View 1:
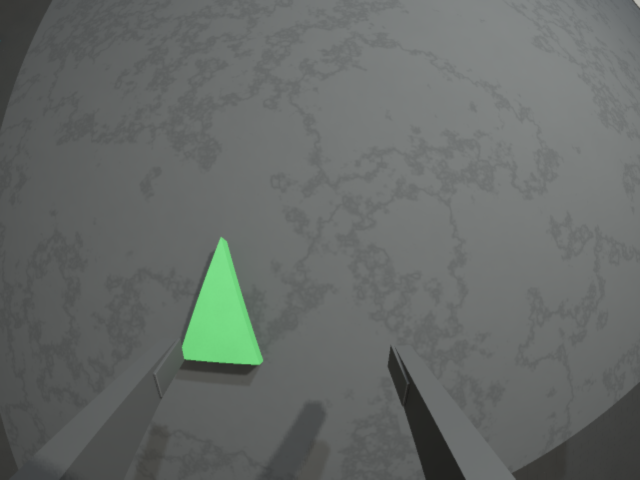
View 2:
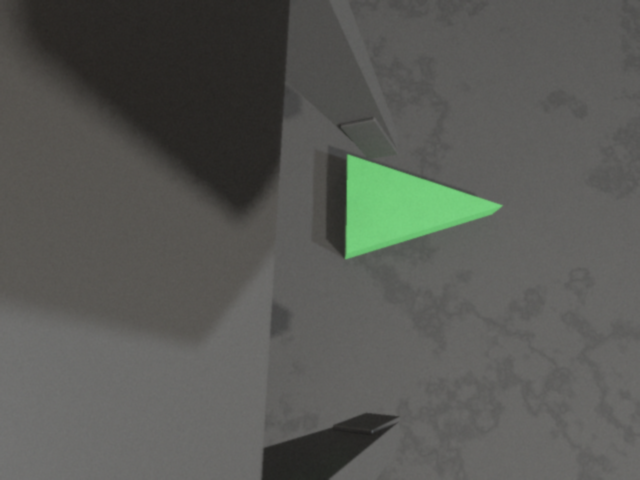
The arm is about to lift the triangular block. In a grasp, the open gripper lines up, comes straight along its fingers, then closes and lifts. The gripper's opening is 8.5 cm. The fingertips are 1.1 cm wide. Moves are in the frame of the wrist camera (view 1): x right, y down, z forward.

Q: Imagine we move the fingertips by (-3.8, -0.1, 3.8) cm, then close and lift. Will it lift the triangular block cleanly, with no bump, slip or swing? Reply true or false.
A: true

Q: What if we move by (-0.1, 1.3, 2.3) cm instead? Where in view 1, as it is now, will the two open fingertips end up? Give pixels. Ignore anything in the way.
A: (200, 358) and (374, 363)
